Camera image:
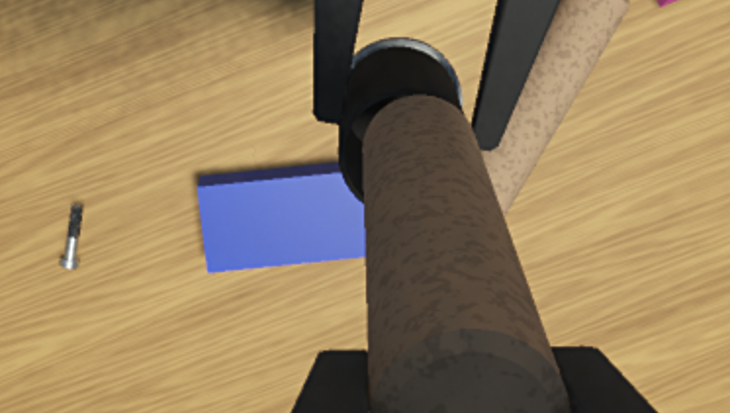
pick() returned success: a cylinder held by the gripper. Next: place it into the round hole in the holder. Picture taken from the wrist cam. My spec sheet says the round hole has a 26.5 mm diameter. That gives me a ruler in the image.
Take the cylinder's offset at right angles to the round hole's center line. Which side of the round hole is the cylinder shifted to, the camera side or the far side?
The camera side, 3.4 mm.

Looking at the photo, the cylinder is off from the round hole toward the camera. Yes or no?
Yes

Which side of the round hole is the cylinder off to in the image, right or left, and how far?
Right, 2.9 mm

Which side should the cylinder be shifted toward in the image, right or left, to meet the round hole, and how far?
Left, 2.9 mm
